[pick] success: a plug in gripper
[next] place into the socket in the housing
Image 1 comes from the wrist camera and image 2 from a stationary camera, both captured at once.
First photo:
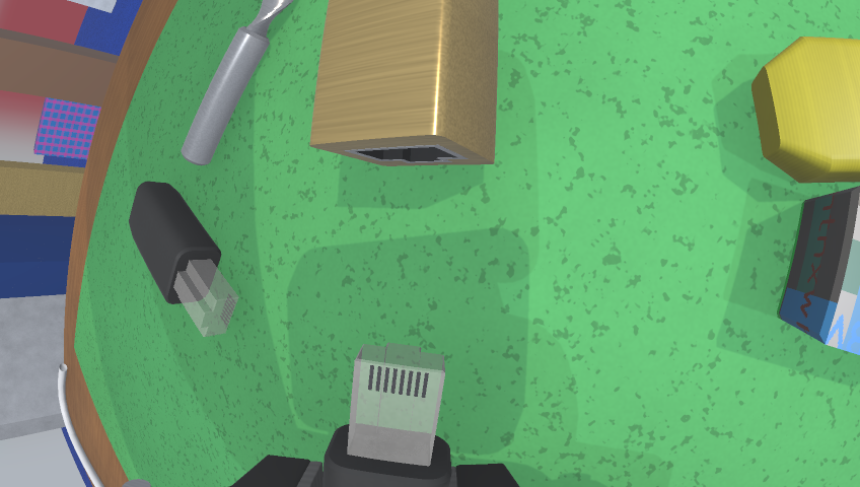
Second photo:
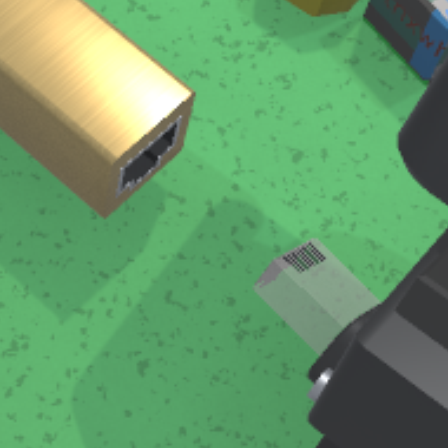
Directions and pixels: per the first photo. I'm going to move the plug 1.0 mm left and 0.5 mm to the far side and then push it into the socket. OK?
No. Swing the plug's tail end 4 degrees right and 3 degrees to the near side, pivoting on its leading end. Turn it 27 degrees counterclockwise, as seen from its tail end. Then make that move, and slide it straight in.
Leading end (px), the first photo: [401, 356]
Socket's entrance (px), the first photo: [406, 153]
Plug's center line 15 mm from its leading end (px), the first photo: [390, 449]
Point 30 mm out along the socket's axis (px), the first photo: [393, 377]
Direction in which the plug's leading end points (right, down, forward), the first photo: [0.13, -0.99, -0.08]
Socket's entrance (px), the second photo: [148, 156]
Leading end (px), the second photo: [283, 262]
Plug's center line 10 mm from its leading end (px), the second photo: [330, 308]
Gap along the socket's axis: 26.8 mm
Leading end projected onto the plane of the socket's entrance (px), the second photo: [153, 152]
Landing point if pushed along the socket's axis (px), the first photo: [413, 153]
